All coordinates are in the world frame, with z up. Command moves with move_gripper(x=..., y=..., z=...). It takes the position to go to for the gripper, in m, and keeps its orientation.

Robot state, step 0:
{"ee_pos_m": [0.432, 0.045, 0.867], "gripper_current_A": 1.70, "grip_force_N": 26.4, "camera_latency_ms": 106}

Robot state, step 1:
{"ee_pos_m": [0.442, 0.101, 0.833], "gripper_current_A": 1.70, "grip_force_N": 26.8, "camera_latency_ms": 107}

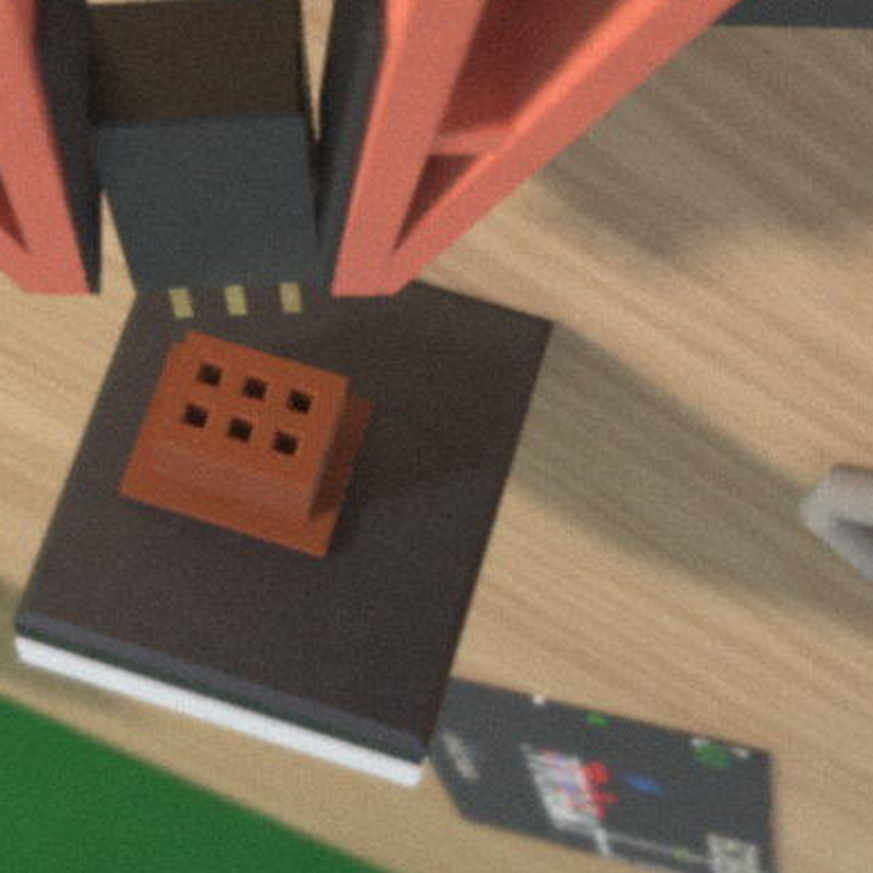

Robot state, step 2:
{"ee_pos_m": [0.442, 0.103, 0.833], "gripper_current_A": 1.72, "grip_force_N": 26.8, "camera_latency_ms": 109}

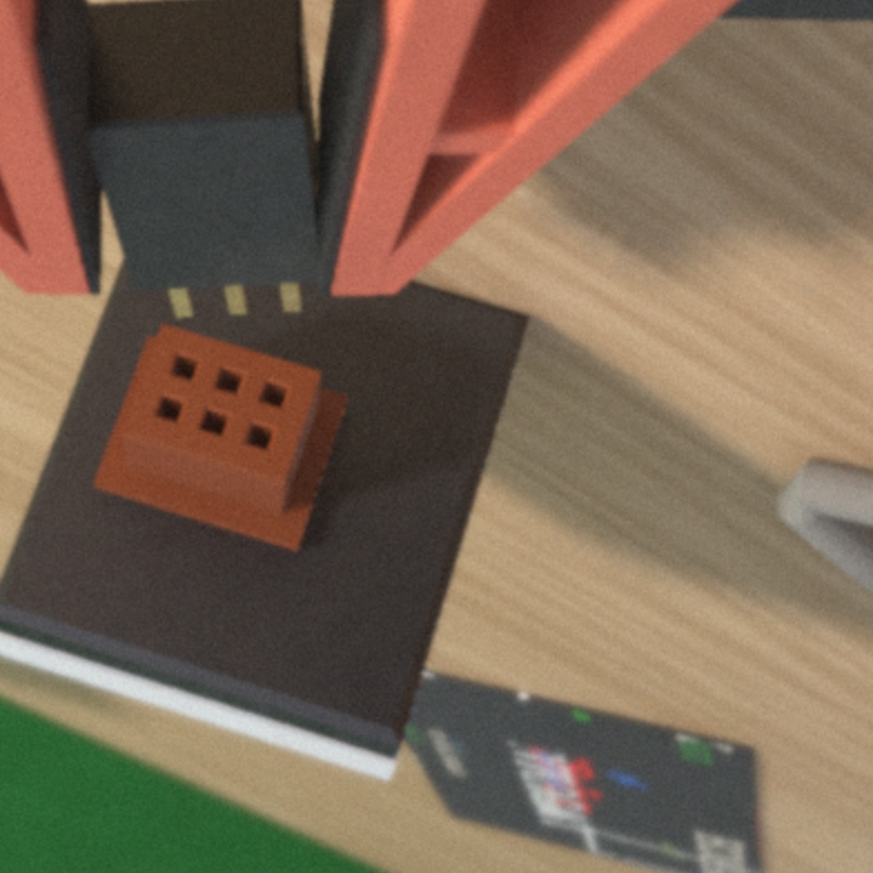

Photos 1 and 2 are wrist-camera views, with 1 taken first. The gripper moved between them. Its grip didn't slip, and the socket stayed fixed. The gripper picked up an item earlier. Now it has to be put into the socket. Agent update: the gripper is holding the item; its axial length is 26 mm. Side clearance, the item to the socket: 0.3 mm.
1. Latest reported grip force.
26.8 N
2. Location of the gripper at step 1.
[0.442, 0.101, 0.833]
